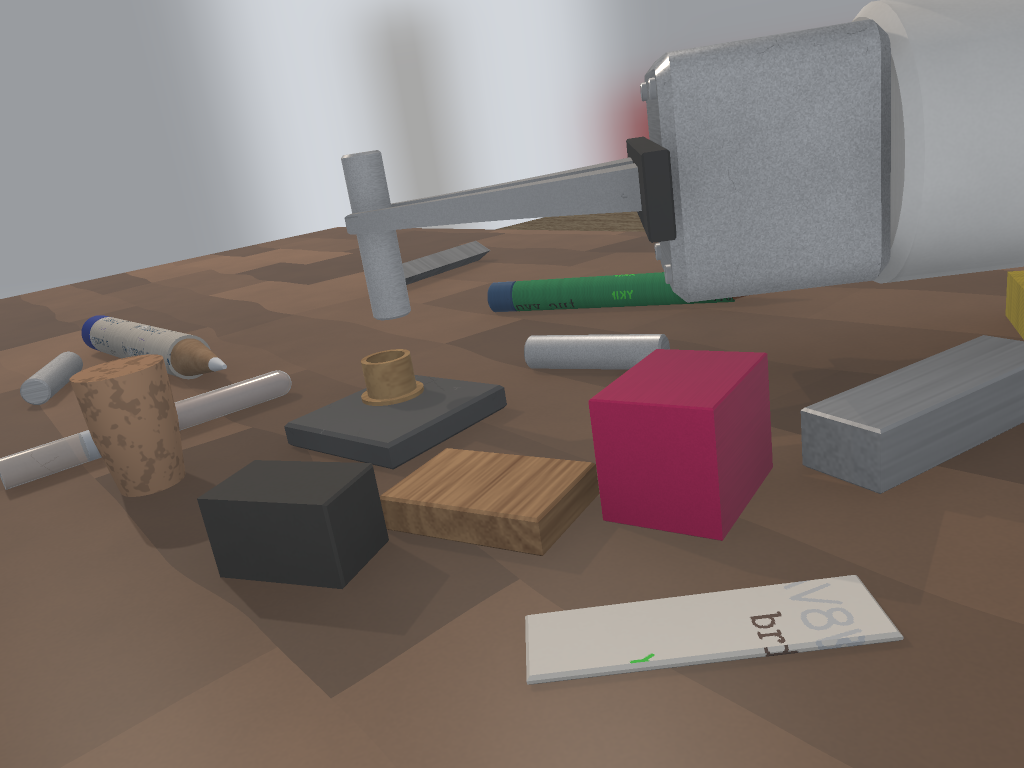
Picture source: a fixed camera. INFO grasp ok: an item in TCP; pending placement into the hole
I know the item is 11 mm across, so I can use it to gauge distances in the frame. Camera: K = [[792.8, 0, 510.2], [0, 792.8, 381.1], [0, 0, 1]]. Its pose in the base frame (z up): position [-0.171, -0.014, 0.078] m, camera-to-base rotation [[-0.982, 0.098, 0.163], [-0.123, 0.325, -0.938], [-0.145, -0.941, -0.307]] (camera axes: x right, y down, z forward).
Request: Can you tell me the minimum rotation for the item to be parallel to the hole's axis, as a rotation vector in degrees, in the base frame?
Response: [0, 0, 0]
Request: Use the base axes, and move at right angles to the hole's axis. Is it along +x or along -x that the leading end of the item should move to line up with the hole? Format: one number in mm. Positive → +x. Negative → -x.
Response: 3.6
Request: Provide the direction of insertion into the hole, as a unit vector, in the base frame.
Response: [0.00, 0.00, -1.00]
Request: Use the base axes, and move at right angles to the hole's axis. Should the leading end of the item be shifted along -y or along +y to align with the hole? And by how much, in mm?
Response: 3.0 mm +y
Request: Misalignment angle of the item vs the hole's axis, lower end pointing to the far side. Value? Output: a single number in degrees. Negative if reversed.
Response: 0
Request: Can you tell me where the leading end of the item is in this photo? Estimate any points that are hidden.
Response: [392, 315]
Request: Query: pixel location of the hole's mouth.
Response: [385, 356]
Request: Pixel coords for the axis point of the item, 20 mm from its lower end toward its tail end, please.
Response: [379, 247]
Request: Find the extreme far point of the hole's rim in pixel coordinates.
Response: [384, 351]
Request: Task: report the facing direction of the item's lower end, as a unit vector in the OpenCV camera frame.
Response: [0.15, 0.94, 0.31]
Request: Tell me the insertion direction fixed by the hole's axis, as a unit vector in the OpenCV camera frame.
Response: [0.15, 0.94, 0.31]
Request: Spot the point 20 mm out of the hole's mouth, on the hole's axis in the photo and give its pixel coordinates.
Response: [371, 289]
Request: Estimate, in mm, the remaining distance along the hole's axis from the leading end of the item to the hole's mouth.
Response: 11.2 mm
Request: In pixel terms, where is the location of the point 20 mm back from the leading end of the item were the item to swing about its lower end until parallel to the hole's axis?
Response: [379, 247]
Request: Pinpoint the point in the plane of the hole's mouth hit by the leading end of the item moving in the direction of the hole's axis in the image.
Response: [399, 352]
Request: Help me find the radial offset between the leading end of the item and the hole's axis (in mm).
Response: 4.7
